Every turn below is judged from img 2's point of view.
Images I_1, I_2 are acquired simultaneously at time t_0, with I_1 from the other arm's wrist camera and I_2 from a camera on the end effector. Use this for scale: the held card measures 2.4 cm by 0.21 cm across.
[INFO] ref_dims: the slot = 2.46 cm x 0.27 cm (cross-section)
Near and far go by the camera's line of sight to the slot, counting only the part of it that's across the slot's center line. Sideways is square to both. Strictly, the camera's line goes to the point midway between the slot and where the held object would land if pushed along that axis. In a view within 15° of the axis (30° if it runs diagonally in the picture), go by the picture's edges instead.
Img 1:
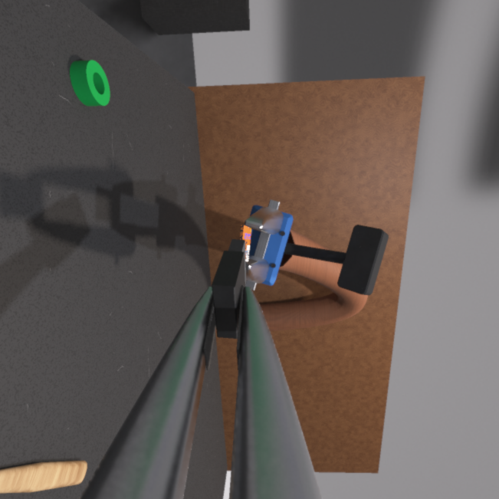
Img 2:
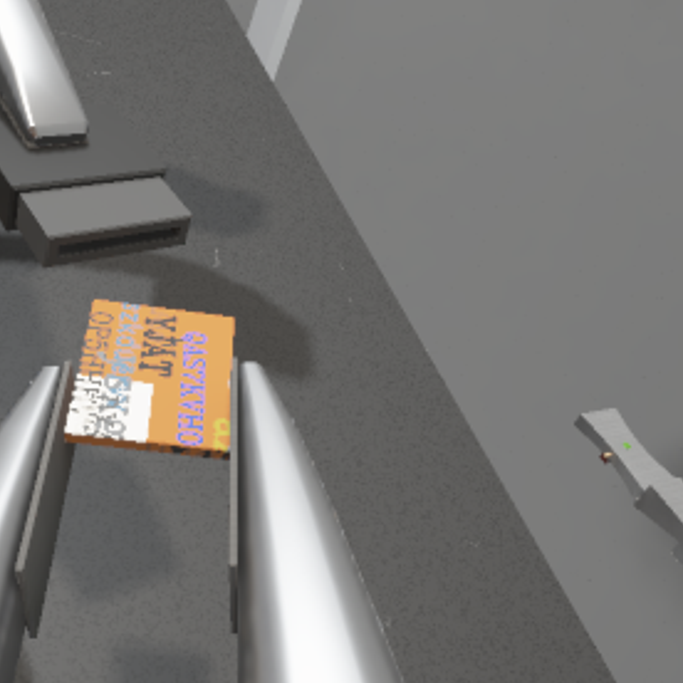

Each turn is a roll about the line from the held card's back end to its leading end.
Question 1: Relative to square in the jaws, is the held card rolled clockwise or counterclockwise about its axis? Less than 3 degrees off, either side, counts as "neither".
Clockwise
